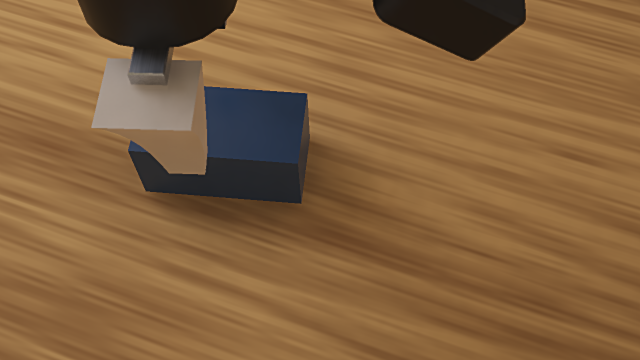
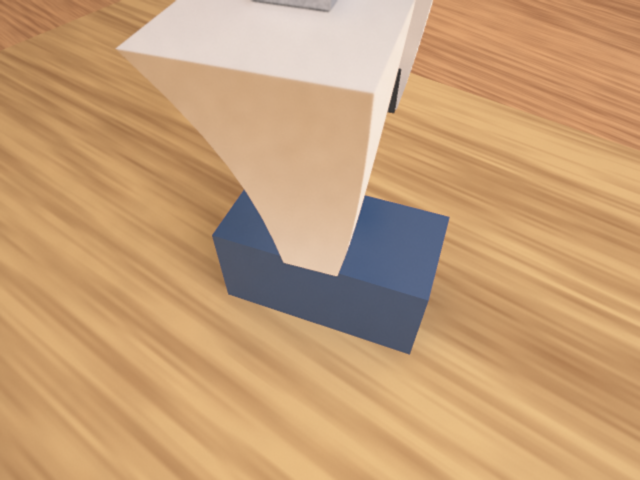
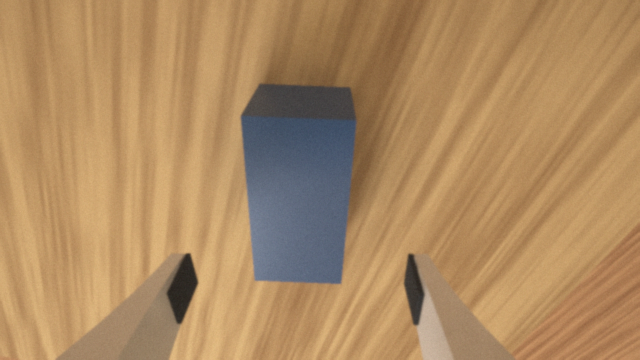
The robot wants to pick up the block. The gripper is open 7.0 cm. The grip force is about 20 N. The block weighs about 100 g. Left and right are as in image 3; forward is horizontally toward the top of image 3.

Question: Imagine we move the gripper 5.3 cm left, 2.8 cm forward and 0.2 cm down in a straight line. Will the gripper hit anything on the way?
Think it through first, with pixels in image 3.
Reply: Path of the gripper's tip: (299, 268) to (121, 193)
Height above the table: 6.2 cm to 6.1 cm
Nothing is in the way.
Answer: No.
